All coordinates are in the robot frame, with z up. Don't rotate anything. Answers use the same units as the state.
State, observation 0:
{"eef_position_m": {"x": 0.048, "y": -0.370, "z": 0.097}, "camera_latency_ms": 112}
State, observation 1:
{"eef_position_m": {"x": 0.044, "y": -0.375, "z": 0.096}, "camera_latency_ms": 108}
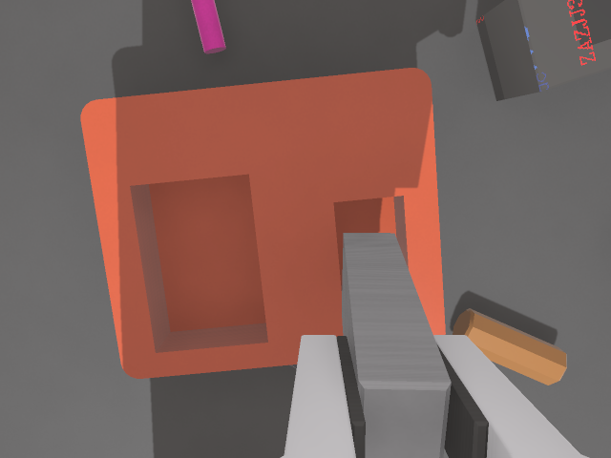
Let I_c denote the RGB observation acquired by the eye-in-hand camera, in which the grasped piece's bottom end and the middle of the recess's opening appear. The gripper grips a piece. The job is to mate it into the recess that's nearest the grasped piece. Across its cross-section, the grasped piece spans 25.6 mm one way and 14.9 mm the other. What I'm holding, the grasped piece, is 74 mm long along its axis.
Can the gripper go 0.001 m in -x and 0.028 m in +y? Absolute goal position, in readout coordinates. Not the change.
{"x": 0.043, "y": -0.347, "z": 0.096}
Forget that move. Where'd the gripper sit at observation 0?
{"x": 0.048, "y": -0.370, "z": 0.097}
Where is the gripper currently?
{"x": 0.044, "y": -0.375, "z": 0.096}
